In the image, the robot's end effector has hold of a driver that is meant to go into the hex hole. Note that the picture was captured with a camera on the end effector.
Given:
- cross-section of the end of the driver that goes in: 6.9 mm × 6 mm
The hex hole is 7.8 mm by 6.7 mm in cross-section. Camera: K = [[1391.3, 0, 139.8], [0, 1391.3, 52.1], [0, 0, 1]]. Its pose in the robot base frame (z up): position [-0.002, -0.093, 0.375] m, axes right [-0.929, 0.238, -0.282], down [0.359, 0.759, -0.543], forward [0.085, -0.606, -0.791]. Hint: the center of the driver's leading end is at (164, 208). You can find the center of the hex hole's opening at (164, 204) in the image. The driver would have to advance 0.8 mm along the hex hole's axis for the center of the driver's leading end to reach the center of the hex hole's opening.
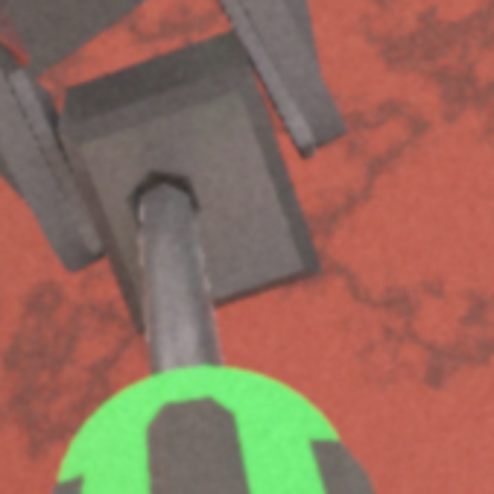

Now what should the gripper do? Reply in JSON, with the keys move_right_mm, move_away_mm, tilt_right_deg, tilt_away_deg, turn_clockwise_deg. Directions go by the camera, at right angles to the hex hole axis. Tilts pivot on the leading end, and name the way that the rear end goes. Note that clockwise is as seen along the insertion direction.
{"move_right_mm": -0.1, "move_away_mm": -0.3, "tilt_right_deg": -2, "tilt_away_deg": 0, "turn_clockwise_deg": -19}
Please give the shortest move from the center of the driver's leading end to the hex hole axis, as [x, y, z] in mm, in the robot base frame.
[0.0, -0.2, 0.2]
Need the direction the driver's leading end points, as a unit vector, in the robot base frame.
[0.03, -0.76, -0.65]
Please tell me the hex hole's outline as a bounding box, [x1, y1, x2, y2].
[134, 176, 193, 231]
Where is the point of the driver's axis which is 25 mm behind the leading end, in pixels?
(175, 284)
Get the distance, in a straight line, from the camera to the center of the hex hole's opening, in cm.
17.4 cm
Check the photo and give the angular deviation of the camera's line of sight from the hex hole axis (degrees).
19
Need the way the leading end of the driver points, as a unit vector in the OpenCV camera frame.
[-0.03, -0.21, 0.98]
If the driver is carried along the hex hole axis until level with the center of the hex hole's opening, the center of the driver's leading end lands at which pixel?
(164, 206)
